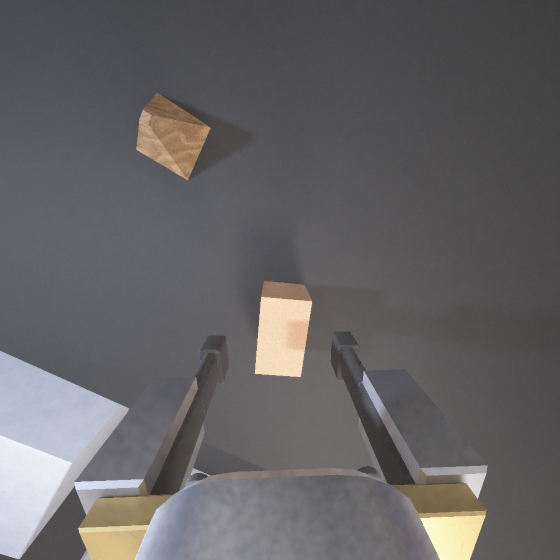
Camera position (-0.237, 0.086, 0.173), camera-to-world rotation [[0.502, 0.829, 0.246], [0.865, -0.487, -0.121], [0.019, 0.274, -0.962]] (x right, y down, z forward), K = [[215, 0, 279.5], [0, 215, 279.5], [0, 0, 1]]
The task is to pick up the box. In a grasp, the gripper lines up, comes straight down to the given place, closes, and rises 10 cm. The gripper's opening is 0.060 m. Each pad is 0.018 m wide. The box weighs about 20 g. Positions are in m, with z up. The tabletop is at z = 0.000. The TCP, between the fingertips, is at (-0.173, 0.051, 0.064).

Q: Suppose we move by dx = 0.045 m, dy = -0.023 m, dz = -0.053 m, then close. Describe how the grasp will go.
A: It slips out as the fingers close.
